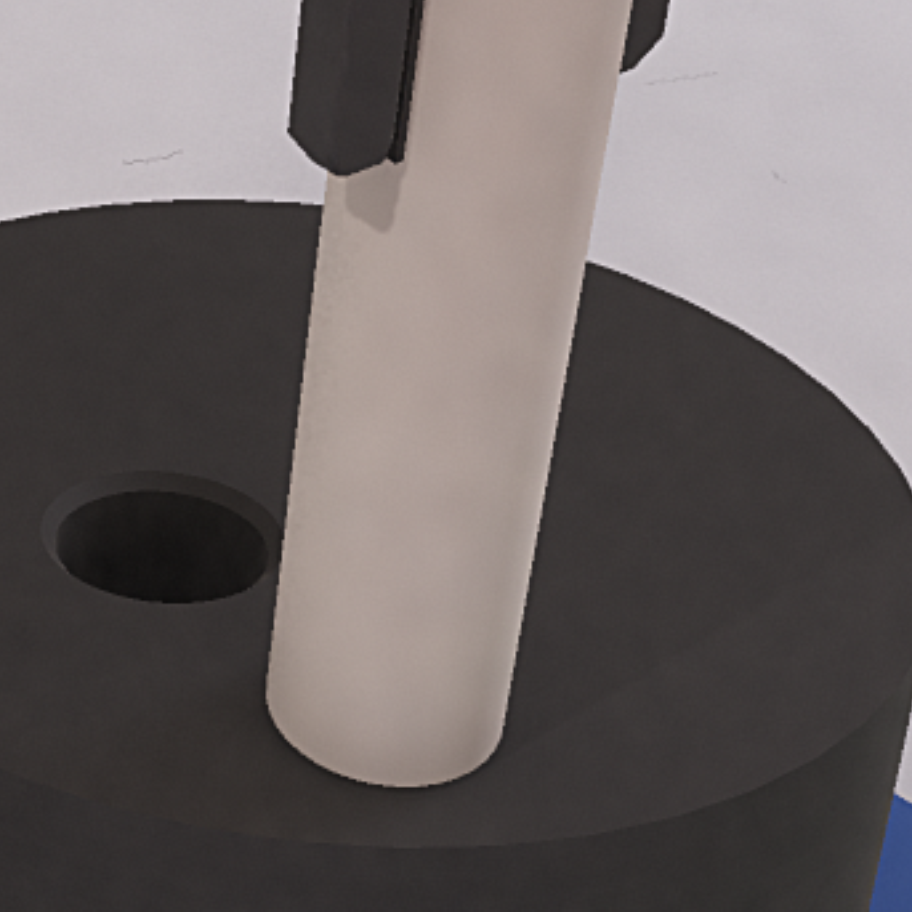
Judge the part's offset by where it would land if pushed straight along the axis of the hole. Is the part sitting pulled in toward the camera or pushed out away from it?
Pulled in toward the camera, 20 mm.
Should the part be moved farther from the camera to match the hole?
Yes
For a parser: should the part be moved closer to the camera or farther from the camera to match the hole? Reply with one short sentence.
It should be moved farther from the camera.
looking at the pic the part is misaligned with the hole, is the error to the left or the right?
to the right
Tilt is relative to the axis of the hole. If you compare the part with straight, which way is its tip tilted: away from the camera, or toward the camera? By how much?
Away from the camera, 6 degrees
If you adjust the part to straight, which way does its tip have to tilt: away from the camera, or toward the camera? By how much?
Toward the camera, 6 degrees
